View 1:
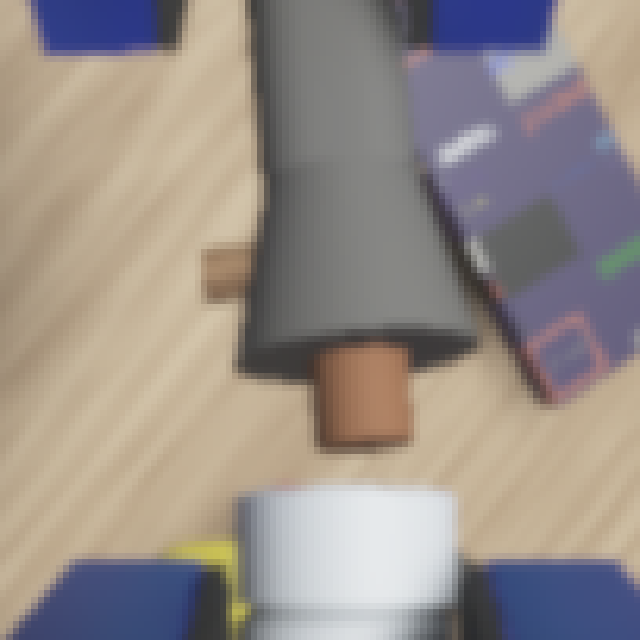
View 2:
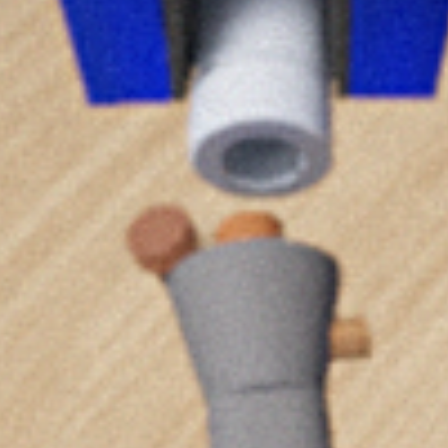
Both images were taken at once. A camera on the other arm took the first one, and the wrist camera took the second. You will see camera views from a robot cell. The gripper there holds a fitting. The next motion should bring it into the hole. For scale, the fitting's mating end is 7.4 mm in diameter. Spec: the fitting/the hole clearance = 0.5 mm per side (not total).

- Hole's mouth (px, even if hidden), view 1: (345, 495)
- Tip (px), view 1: (365, 446)
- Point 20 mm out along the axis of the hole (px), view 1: (345, 212)
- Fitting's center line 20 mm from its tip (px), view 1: (340, 187)
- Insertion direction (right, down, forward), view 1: [0.00, 0.99, -0.16]
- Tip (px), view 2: (249, 227)
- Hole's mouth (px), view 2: (261, 161)
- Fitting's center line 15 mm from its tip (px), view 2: (262, 357)
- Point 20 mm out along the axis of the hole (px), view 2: (260, 336)
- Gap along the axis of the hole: 4 mm
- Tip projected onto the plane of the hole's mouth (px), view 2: (250, 195)
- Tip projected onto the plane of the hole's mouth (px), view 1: (366, 502)
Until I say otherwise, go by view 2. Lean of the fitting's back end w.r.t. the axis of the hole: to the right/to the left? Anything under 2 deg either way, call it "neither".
Right
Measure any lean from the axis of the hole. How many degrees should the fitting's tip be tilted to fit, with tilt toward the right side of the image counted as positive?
5°
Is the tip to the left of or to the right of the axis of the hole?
Left
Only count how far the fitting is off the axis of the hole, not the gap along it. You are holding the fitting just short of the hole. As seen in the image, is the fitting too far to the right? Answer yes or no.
No
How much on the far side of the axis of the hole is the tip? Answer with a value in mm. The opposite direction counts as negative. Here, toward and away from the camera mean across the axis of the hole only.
6
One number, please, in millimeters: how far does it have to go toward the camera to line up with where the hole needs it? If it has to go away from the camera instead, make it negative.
+6 mm
